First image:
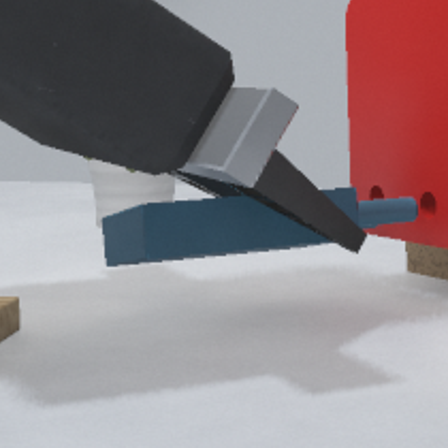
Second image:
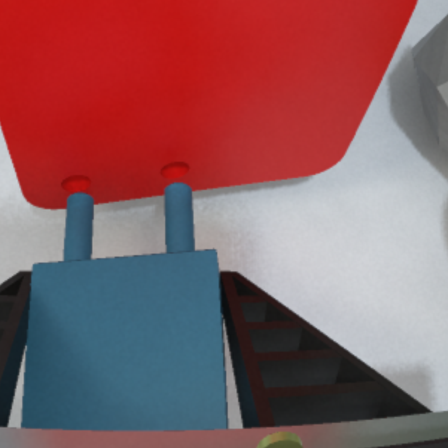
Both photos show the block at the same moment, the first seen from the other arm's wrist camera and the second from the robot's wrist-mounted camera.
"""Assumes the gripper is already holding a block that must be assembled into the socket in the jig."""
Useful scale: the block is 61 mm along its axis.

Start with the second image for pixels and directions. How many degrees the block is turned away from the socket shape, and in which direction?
10.7° counterclockwise

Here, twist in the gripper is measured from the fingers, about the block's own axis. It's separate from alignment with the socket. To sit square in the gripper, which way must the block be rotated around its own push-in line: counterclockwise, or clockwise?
It must be rotated clockwise, by 10.7 degrees.

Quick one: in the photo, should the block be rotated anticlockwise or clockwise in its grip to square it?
It should be rotated clockwise in its grip.

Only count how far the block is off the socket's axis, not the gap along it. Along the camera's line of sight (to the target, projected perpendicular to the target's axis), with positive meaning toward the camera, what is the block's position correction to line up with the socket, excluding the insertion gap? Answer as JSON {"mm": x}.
{"mm": 2}

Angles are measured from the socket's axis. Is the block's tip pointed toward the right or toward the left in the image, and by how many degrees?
Toward the right, 9.1°

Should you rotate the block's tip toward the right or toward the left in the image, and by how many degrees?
Toward the left, 9.1°

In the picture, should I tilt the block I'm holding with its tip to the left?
Yes
